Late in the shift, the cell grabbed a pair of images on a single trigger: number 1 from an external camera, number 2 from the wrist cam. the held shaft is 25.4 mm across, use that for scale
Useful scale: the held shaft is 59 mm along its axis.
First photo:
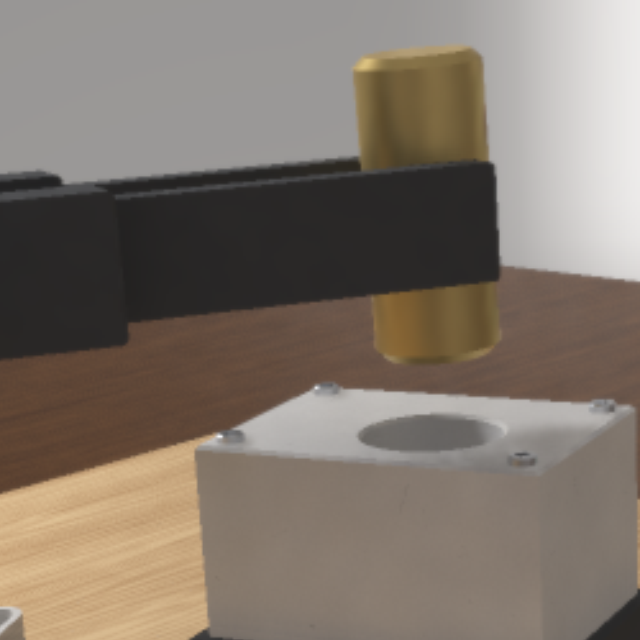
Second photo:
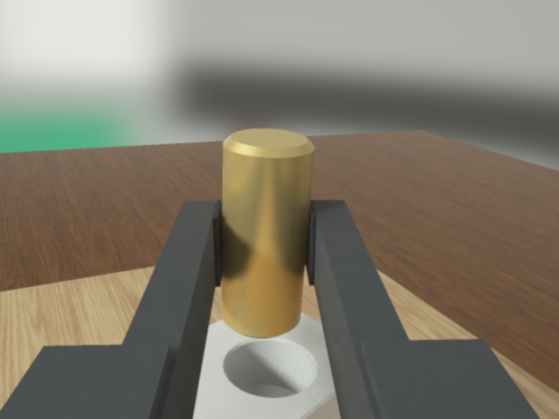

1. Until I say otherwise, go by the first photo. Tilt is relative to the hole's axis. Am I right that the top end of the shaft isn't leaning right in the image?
Yes

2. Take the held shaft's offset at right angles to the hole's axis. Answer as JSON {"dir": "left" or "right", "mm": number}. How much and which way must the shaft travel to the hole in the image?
{"dir": "left", "mm": 1.9}

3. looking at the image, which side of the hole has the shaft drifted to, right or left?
right

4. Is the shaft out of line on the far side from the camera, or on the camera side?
On the far side from the camera, 4.8 mm.

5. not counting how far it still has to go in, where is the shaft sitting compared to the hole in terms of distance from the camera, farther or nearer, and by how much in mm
farther, 4.8 mm

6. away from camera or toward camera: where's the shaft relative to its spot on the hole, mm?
away from camera, 4.8 mm
